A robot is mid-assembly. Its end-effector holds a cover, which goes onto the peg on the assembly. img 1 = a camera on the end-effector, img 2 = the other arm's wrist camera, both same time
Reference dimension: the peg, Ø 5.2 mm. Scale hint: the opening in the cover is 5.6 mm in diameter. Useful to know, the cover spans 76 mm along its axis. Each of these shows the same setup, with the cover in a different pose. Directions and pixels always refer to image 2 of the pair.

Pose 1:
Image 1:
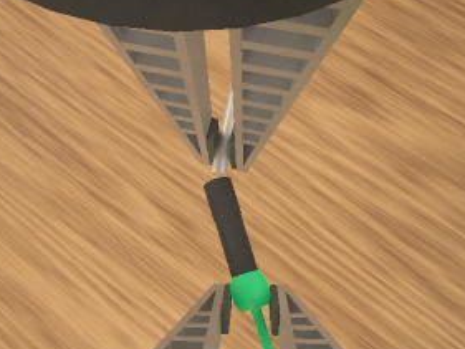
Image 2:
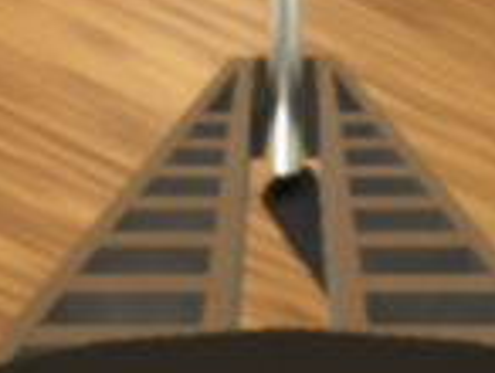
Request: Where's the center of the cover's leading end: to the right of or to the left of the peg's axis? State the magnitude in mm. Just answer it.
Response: right, 0.3 mm
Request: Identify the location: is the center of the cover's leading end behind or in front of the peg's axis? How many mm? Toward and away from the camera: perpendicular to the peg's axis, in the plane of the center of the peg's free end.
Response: in front, 1.1 mm
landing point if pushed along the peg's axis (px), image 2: x=286, y=168

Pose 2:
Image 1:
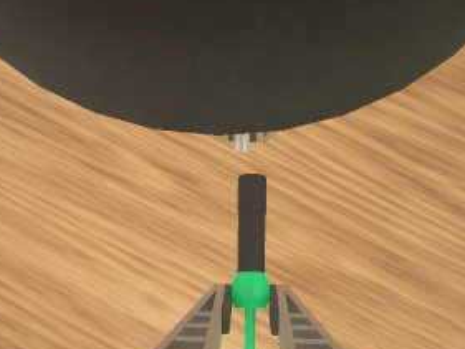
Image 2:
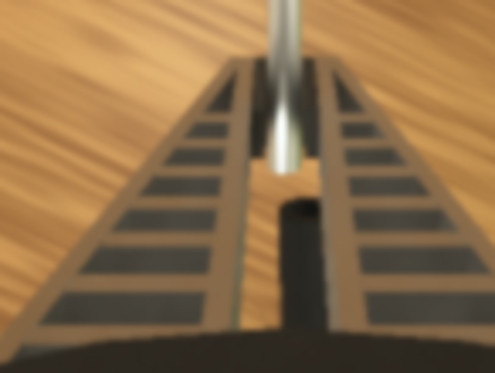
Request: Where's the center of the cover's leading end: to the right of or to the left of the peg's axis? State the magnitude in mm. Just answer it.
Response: right, 3.7 mm
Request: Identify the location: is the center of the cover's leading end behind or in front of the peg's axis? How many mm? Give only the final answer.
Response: behind, 0.3 mm
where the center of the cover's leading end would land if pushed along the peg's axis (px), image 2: x=308, y=163
